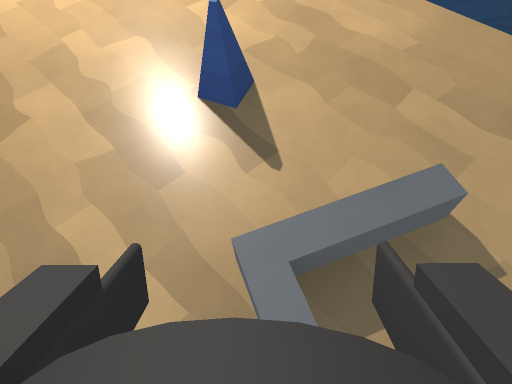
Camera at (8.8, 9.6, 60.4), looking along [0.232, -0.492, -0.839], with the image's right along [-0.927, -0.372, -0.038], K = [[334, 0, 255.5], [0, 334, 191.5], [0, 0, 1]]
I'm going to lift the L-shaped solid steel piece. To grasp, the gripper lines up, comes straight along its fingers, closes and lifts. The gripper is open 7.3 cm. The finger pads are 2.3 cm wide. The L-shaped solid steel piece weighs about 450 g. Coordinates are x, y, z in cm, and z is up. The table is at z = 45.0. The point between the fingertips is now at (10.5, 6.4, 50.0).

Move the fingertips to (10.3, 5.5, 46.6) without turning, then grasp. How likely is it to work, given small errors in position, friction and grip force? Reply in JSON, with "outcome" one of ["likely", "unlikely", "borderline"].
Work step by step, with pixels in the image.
Open fingertips: (185, 282) and (360, 282)
Their height above the table: 1.6 cm
Way in: clear.
The fingers overlap it by 2.4 cm from their tips.
Width at the pads: 2.7 cm
Once gripped, the pads press on it head-on.
Weight: about 450 g
Center of mass: (335, 241)
The pads can hold that.
Answer: {"outcome": "likely"}

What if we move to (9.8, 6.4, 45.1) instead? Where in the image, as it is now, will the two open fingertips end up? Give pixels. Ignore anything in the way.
(194, 317) and (361, 317)

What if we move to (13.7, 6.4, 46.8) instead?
(105, 273) and (276, 272)
